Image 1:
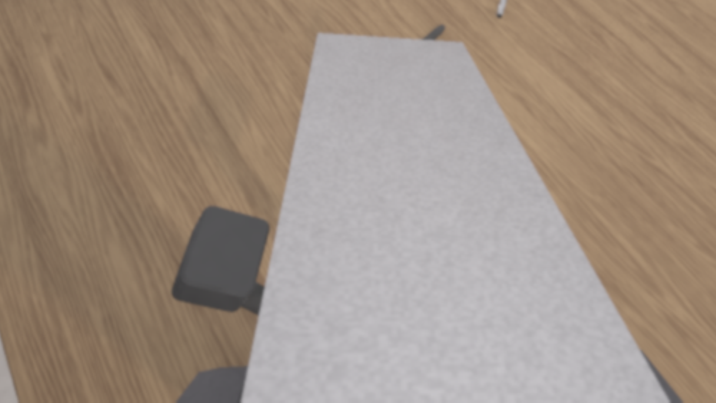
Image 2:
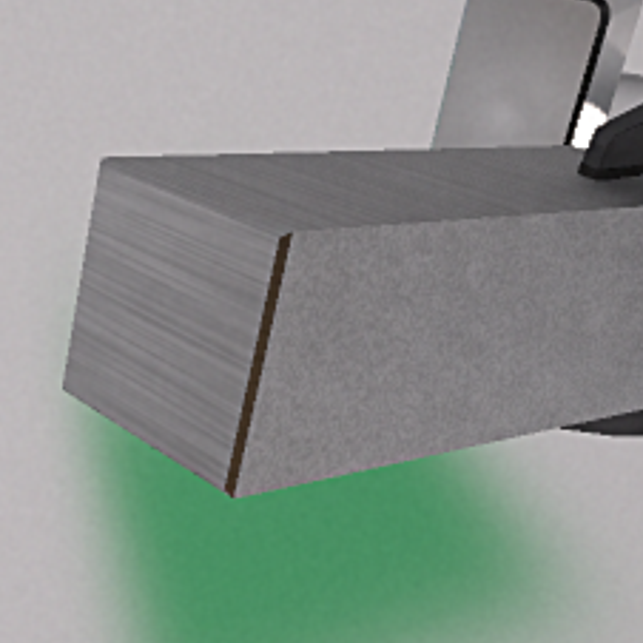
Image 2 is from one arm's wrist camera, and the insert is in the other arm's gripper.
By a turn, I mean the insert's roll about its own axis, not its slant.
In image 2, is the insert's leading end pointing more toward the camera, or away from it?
Toward
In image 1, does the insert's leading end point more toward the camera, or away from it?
Away
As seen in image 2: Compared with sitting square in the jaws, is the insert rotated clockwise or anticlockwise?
Anticlockwise
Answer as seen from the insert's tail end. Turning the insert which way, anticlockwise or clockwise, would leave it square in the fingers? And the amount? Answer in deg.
6° anticlockwise
